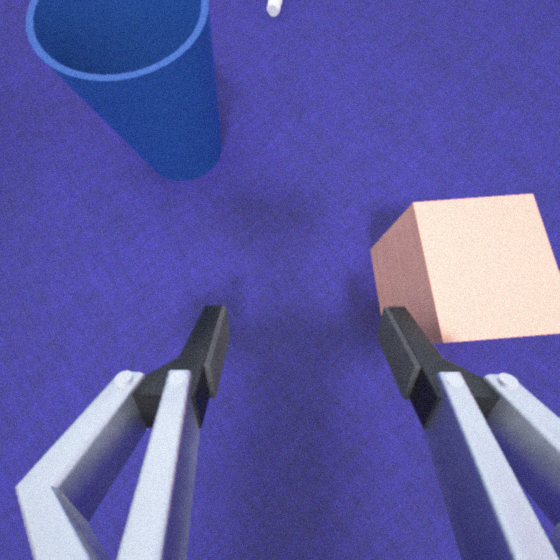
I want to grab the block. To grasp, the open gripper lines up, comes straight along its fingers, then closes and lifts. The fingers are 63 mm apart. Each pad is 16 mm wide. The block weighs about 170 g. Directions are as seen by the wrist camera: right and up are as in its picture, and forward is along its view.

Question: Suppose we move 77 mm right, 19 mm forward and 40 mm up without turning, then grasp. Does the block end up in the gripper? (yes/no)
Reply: yes

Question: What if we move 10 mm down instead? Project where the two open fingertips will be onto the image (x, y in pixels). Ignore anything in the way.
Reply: (228, 344) and (379, 345)

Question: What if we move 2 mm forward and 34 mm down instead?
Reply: (230, 400) and (378, 401)
